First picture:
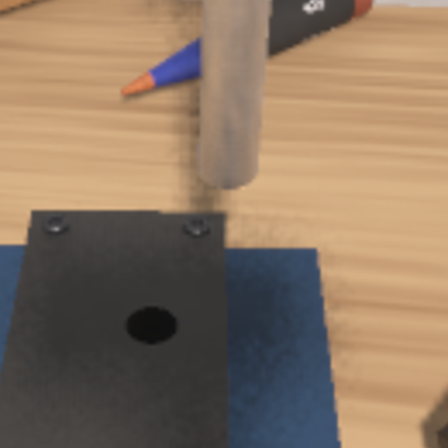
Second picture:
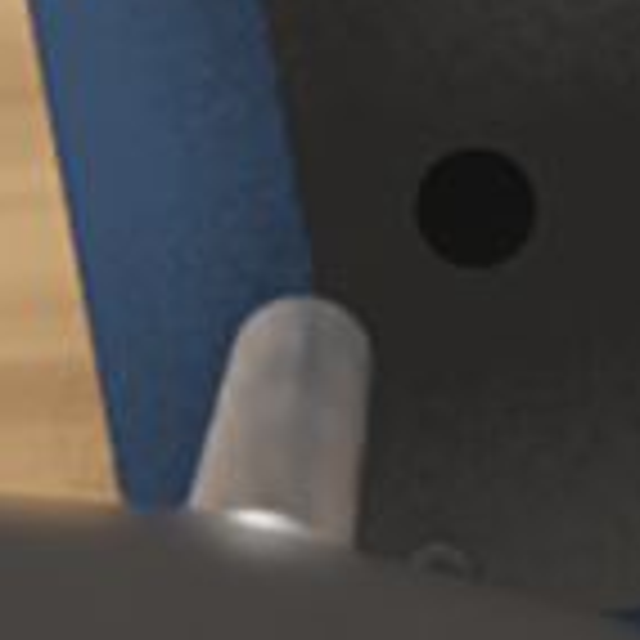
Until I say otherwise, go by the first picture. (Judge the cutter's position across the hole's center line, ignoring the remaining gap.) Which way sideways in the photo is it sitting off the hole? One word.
right

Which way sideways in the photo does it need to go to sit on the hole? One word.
left

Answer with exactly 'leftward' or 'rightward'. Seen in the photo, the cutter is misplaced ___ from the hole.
rightward
